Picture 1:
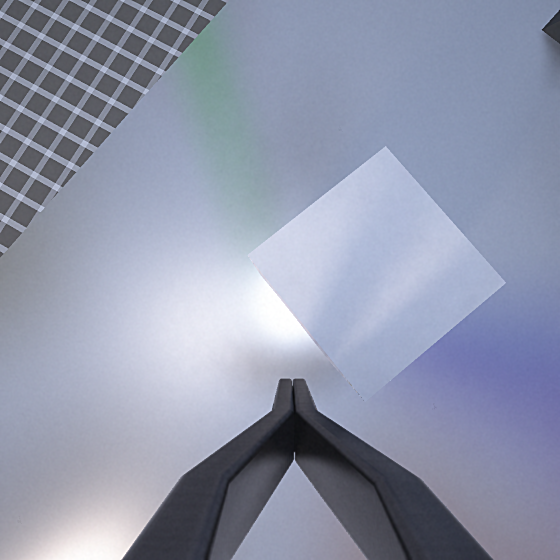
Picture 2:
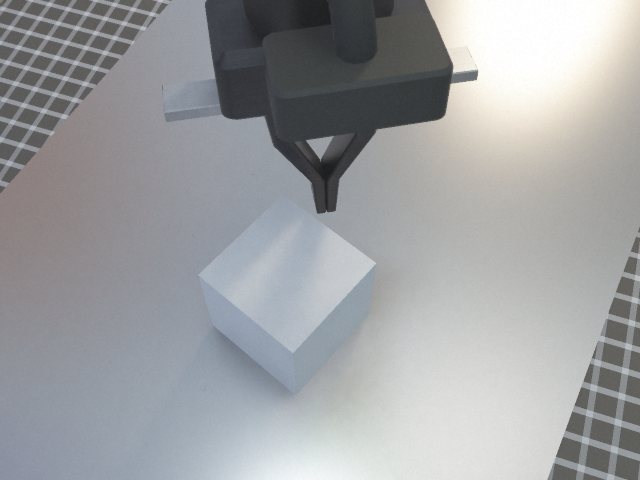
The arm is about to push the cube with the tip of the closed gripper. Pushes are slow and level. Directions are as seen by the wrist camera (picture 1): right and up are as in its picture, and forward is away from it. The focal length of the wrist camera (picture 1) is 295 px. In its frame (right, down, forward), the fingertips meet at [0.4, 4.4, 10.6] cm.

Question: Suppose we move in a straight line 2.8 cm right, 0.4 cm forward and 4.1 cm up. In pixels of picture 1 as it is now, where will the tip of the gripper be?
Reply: [365, 285]

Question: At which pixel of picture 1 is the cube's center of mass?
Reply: [353, 278]

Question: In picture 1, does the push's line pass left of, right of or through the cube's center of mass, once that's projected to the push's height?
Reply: Right of it

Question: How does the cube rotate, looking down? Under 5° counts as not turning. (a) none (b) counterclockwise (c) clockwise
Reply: b
